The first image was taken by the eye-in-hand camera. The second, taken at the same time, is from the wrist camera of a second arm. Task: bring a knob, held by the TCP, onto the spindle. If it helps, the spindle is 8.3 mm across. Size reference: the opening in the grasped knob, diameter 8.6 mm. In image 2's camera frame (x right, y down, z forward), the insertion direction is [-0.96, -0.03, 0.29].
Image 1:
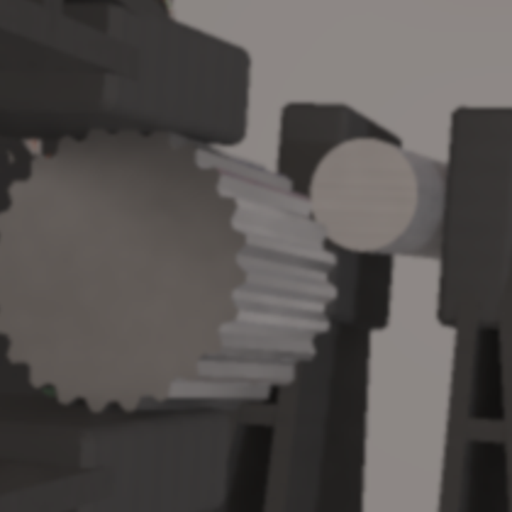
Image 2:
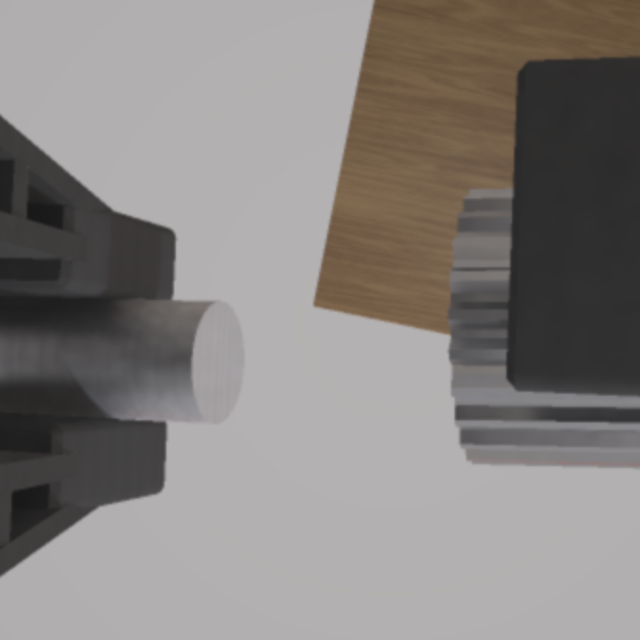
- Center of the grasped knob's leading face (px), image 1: (217, 283)
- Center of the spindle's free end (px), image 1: (363, 194)
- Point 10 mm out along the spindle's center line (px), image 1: (316, 184)
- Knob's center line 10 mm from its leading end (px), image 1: (140, 270)
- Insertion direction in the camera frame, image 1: [0.23, 0.06, 0.97]
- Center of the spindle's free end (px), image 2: (219, 362)
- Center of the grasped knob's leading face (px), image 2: (474, 326)
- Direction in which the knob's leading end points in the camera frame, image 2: [-0.97, 0.00, 0.24]
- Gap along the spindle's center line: 19 mm
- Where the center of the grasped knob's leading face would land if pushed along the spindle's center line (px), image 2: (173, 317)
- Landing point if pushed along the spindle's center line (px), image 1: (323, 287)
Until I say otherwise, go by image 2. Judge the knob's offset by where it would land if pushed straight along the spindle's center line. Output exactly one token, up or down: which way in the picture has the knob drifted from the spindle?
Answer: up
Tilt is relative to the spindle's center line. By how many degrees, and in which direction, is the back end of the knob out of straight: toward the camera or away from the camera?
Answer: 3°, away from the camera
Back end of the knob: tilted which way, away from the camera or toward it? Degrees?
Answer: Away from the camera, 3°
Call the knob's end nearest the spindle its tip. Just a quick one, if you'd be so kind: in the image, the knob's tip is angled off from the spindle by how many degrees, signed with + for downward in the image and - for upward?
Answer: +2°
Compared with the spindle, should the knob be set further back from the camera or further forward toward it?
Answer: Further back
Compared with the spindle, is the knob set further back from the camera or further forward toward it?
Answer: Further forward
